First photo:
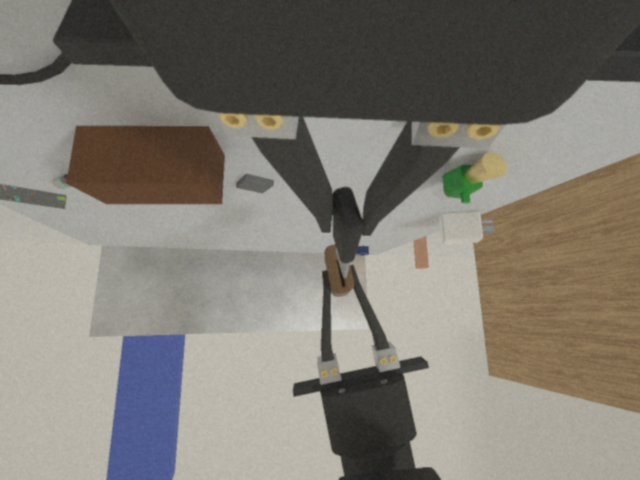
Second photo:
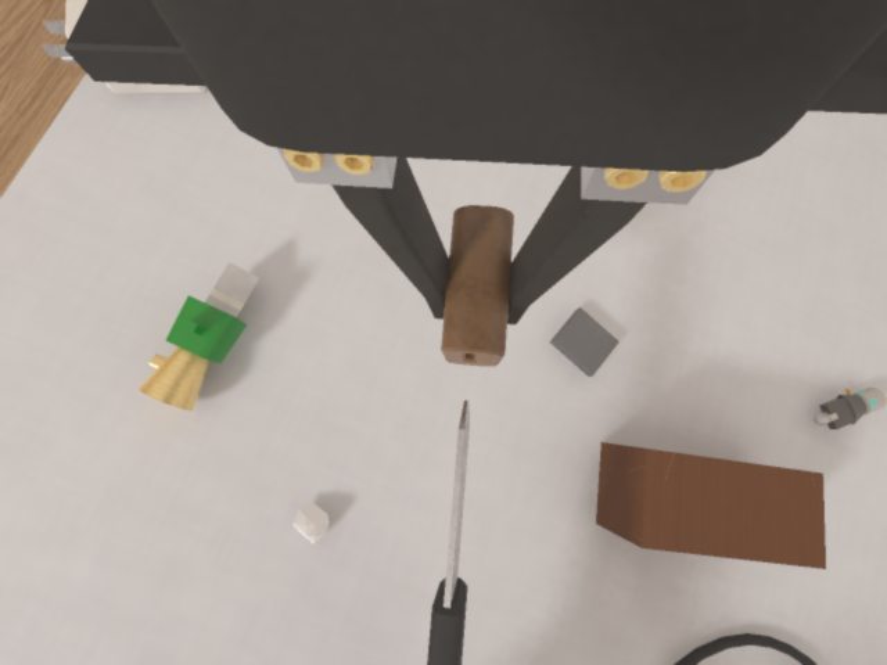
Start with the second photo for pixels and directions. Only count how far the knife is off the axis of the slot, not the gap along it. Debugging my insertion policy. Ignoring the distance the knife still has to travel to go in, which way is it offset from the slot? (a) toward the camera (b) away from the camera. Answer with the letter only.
b
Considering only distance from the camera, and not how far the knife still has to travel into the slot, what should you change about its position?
Move it closer to the camera
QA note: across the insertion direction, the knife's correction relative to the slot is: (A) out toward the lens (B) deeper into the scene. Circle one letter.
A
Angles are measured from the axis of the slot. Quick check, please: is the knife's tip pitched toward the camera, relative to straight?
Yes
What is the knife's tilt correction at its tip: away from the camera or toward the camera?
The tip needs 3° away from the camera.
